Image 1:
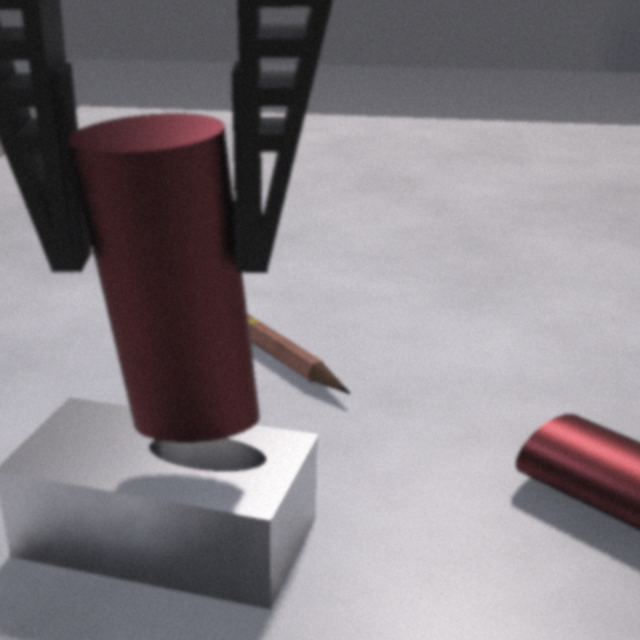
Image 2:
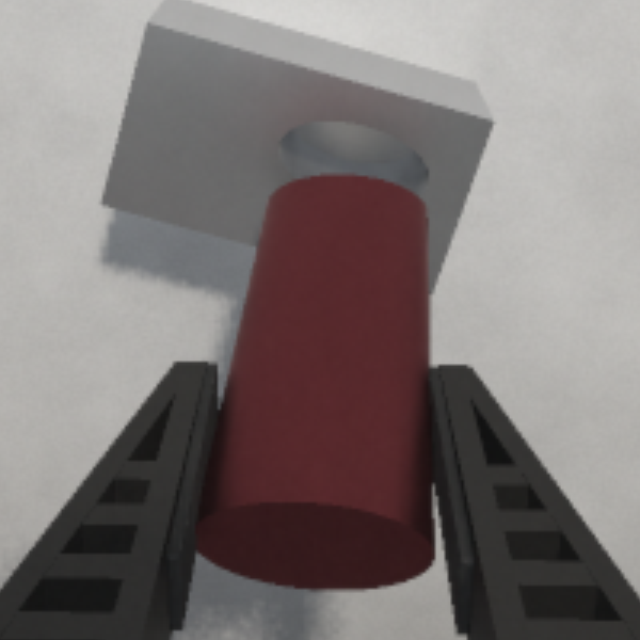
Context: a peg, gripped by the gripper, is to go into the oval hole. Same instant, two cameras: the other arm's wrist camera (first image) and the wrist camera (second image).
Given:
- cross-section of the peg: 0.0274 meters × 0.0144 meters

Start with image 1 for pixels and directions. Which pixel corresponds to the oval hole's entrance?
(207, 452)

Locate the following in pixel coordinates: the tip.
(196, 420)

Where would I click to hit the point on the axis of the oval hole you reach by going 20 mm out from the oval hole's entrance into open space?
(203, 372)

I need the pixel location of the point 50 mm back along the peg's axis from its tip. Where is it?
(159, 209)

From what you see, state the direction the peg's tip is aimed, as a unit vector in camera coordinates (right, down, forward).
[0.10, 0.72, 0.69]

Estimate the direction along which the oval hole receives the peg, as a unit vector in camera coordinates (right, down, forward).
[0.01, 0.84, 0.54]

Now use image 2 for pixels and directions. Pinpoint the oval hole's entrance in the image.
(354, 164)

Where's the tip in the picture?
(346, 210)

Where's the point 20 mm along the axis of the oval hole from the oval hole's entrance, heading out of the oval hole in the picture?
(357, 210)

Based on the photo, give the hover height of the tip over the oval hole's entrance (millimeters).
10.5 mm

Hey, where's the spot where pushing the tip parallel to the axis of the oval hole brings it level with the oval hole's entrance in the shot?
(345, 185)

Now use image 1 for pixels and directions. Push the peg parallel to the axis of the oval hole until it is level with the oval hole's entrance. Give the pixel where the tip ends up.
(199, 462)

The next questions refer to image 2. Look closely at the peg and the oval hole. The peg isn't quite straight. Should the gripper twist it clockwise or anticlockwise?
clockwise

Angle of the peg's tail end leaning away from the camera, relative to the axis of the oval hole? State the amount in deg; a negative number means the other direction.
11

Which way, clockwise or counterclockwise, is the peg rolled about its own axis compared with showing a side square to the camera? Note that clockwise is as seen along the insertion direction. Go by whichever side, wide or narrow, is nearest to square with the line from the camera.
Counterclockwise

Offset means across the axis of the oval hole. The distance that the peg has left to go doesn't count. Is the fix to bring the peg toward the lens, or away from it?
Toward the lens, 4.1 mm.

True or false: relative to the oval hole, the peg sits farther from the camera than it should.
True

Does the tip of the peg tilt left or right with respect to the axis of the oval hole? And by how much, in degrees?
Right, 5°

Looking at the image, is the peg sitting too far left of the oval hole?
Yes

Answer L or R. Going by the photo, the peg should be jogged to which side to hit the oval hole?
R

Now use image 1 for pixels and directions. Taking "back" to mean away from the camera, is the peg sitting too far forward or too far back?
too far forward

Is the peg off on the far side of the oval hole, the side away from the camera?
No

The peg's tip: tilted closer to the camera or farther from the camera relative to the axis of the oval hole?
Farther
